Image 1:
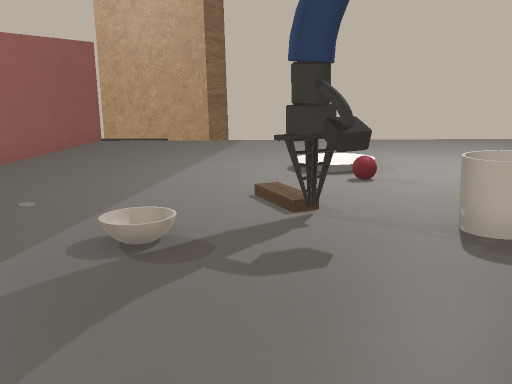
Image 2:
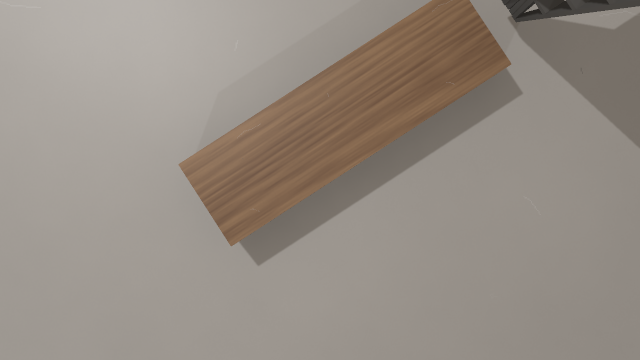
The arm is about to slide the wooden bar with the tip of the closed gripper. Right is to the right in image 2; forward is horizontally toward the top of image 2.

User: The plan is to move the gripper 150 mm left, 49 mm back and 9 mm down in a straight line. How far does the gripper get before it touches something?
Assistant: About 15 mm
